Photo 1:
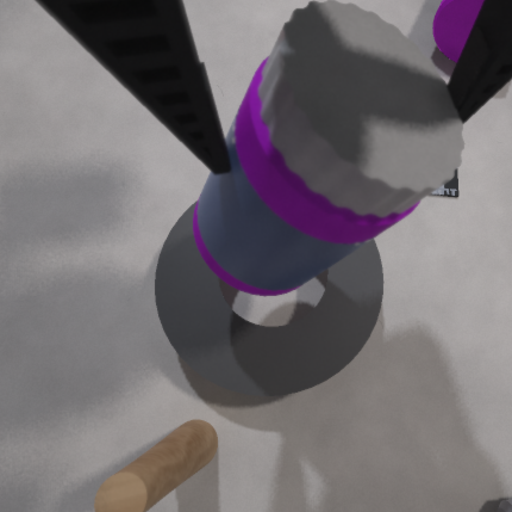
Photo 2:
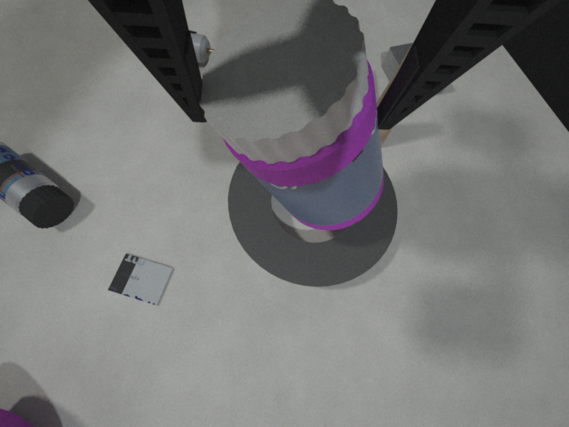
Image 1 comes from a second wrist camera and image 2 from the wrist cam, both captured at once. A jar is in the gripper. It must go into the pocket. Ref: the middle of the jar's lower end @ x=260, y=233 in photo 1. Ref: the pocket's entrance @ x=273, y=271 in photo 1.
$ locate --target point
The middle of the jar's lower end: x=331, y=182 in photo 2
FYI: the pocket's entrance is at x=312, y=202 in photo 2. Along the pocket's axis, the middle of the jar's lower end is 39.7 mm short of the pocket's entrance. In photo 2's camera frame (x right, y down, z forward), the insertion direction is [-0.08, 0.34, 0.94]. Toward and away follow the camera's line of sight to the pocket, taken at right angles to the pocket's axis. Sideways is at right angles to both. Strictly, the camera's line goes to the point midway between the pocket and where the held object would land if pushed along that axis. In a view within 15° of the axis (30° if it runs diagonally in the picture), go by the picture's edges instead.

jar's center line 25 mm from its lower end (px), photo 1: x=286, y=203
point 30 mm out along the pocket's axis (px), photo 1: x=270, y=253
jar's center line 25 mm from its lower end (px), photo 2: x=319, y=158
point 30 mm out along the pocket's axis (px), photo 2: x=322, y=181
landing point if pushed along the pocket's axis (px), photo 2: x=316, y=210
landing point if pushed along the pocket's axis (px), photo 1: x=266, y=261
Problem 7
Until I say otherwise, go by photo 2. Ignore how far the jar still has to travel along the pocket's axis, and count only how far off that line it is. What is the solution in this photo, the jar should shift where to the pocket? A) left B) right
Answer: A
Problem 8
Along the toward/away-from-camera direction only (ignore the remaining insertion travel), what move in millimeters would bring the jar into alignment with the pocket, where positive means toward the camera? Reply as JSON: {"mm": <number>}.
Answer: {"mm": -4}
